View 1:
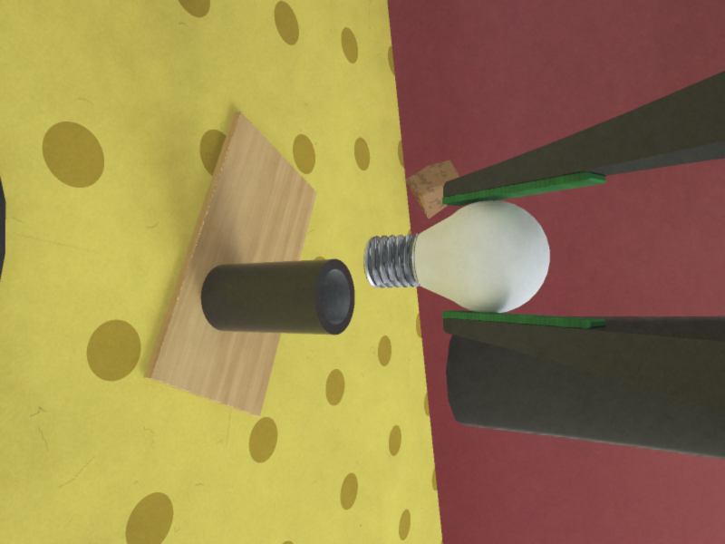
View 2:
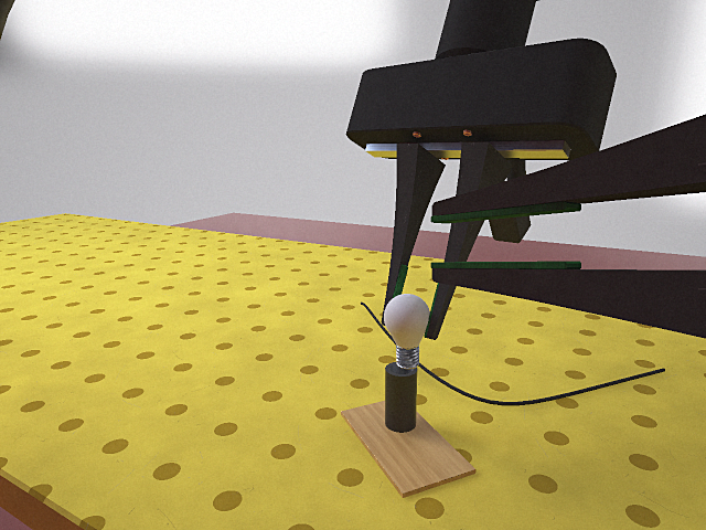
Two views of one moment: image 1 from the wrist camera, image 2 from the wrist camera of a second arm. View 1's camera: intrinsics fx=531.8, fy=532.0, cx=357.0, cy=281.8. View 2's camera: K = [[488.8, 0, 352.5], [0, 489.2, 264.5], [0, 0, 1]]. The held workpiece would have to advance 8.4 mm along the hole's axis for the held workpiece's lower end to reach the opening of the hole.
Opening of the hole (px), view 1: (336, 296)
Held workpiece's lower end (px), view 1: (373, 262)
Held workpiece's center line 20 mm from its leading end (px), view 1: (447, 259)
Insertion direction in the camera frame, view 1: [-0.87, 0.02, 0.49]
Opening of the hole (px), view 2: (401, 368)
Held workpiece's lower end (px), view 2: (408, 363)
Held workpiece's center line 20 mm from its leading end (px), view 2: (407, 333)
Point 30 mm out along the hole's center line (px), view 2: (401, 323)
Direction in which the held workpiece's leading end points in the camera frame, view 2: [0.05, 0.95, 0.31]
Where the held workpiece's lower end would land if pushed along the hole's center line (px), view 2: (407, 376)
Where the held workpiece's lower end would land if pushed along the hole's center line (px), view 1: (346, 263)
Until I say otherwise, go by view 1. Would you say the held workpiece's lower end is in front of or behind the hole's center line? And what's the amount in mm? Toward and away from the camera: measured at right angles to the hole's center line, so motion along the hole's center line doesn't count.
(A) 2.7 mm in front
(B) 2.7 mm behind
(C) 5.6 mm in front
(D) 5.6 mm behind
D
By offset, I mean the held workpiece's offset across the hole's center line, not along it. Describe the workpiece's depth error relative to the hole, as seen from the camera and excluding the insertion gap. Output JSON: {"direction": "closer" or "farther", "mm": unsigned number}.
{"direction": "farther", "mm": 5.6}
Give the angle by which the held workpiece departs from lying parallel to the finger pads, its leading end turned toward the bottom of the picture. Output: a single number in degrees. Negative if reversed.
1
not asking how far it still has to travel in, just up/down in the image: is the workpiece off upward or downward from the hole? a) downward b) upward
b
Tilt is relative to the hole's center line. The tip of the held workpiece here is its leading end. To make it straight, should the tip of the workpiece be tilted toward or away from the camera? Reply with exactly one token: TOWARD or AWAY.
AWAY
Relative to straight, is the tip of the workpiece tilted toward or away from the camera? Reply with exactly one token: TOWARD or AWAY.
TOWARD
